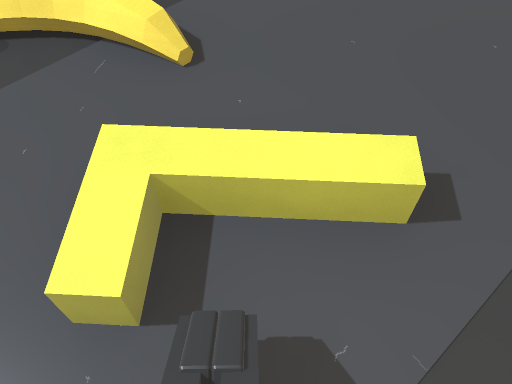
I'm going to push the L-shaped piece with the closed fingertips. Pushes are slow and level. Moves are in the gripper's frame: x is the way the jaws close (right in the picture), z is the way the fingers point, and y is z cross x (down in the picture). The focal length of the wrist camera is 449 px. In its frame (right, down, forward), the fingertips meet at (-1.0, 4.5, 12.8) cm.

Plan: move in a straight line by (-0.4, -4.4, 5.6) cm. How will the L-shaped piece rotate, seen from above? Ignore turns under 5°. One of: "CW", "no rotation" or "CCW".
no rotation
